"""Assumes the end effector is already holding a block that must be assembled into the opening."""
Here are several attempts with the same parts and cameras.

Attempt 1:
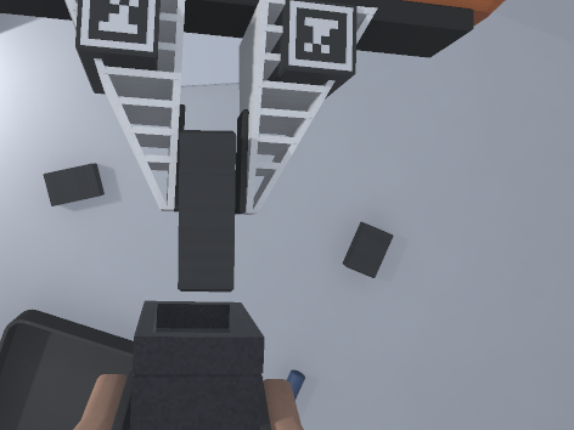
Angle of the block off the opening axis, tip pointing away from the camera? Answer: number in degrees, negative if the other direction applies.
1
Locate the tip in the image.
(208, 283)
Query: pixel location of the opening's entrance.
(196, 316)

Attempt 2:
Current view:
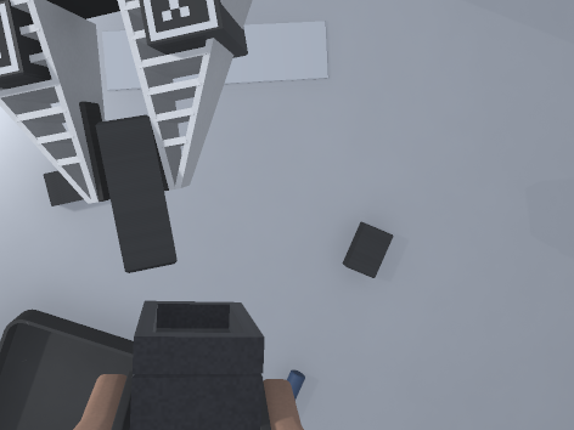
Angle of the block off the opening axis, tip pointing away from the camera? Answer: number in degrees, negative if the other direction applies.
4
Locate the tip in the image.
(152, 260)
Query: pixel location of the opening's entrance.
(196, 316)

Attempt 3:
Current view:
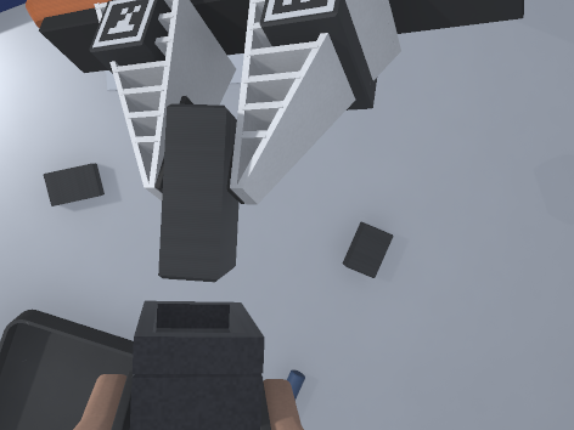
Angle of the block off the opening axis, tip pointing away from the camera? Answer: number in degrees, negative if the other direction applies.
0
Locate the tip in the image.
(200, 273)
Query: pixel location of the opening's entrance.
(196, 316)

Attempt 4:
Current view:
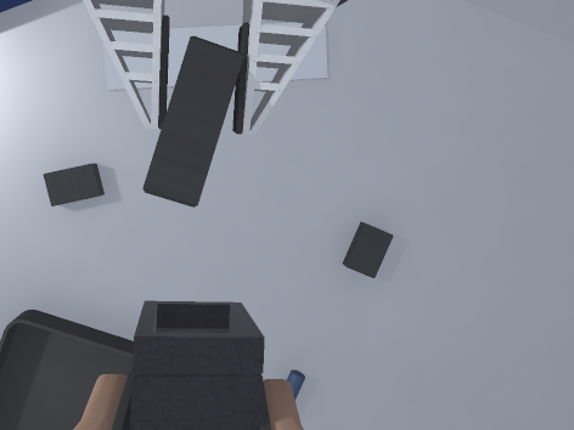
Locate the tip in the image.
(170, 199)
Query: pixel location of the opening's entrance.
(196, 316)

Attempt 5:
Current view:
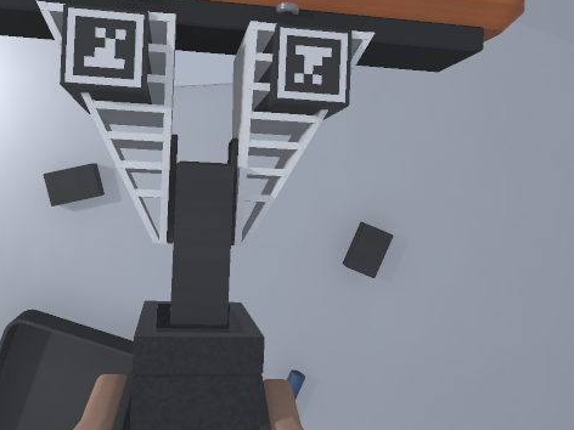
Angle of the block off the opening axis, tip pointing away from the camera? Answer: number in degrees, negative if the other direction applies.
0
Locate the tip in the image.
(196, 315)
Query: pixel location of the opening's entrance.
(196, 316)
